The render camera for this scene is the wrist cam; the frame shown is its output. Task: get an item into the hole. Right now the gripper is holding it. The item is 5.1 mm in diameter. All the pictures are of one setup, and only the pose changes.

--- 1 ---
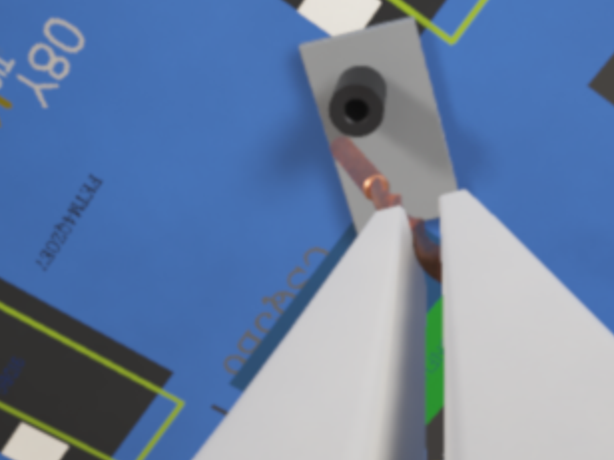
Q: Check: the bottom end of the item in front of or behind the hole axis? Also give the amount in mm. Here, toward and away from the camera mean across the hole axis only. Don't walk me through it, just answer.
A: 0 mm
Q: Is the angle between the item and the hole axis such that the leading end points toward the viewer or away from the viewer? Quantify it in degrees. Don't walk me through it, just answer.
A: Away, 9°
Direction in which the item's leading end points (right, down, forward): [-0.34, -0.30, 0.89]
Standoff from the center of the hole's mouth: 29 mm

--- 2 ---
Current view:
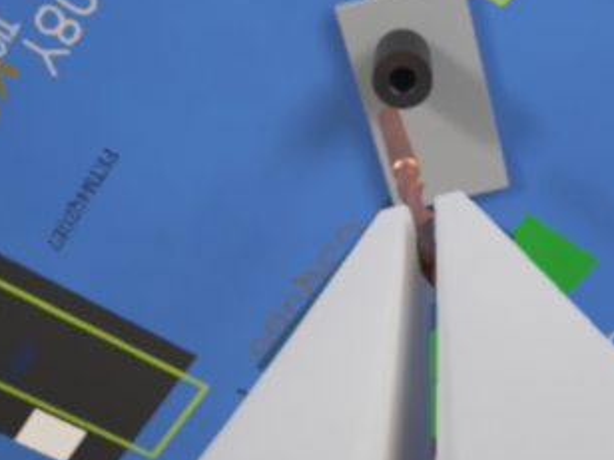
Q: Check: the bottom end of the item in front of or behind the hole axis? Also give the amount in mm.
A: Behind, 5 mm
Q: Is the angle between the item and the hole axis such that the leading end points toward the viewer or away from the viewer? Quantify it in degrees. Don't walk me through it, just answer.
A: Away, 2°
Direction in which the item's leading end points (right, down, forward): [-0.17, -0.41, 0.90]
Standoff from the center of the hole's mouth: 11 mm
